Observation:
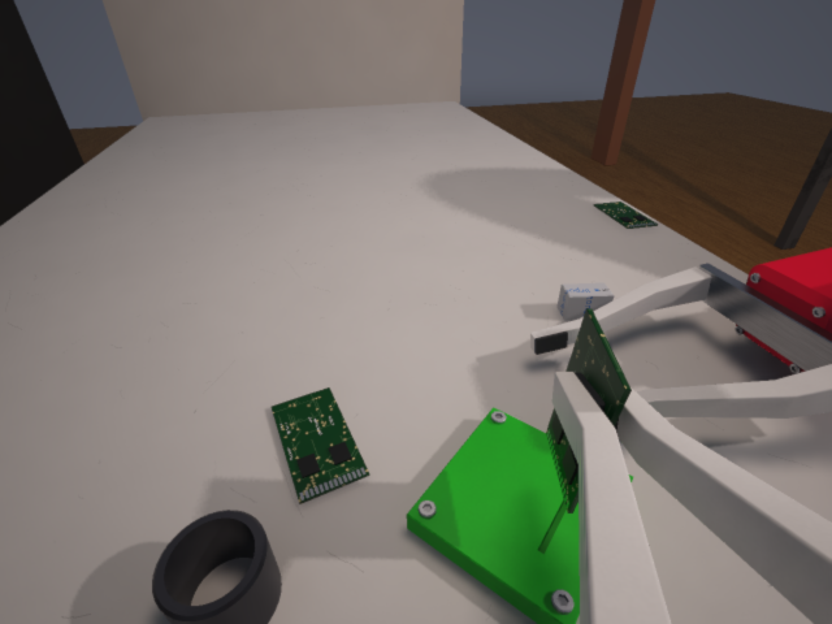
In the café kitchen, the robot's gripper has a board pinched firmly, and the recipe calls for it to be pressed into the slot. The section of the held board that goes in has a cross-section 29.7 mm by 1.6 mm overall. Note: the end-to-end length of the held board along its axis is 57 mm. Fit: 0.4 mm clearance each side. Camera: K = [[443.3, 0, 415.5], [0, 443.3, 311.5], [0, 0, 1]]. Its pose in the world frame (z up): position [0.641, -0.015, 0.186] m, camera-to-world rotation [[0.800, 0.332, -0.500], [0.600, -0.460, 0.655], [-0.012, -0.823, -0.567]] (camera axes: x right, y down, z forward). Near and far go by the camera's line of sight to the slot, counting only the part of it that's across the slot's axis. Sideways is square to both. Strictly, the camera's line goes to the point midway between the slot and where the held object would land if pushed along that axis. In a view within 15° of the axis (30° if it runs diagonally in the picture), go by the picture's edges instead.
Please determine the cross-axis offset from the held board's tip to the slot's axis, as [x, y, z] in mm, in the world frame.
[4.2, 0.6, 0.0]
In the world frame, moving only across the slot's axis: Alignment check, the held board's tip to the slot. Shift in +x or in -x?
+x
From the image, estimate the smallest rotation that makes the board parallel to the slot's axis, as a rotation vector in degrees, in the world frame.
[-3, -4, 0]
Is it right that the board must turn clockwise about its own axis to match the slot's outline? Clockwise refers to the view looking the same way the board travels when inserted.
Yes
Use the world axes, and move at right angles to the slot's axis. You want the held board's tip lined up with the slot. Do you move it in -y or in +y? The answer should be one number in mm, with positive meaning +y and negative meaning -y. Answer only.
0.6
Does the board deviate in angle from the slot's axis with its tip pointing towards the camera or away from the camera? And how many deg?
3° away
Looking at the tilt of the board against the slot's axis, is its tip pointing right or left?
Left
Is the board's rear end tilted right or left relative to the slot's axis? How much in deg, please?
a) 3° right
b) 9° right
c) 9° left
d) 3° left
a
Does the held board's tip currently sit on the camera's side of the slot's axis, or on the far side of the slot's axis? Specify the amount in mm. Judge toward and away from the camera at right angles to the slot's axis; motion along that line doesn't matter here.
0.1 mm to the far side
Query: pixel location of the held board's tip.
(558, 470)
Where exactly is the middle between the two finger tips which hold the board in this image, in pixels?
(582, 387)
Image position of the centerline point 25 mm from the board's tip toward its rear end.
(576, 423)
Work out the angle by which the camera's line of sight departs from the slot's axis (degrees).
34
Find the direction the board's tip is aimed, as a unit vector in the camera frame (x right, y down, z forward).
[-0.01, 0.78, 0.63]
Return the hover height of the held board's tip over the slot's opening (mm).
25.0
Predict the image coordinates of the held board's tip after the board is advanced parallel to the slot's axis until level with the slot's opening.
(546, 512)
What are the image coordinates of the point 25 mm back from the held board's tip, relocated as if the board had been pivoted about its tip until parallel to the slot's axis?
(572, 418)
